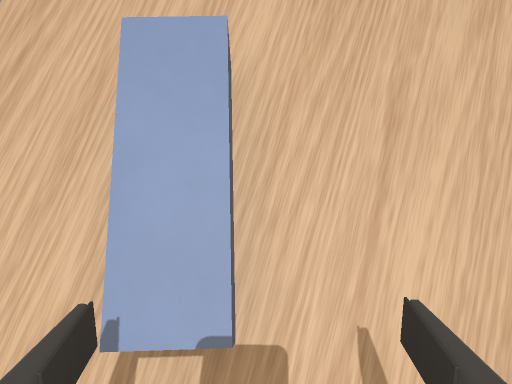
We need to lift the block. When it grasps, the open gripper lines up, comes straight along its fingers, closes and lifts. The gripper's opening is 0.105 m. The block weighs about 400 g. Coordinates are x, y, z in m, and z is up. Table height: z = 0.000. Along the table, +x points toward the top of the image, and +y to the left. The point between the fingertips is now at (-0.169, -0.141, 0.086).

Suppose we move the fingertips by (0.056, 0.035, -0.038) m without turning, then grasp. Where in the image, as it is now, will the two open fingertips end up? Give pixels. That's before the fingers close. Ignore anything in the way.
(60, 196) and (288, 194)

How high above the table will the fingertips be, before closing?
0.049 m

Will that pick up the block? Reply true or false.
true
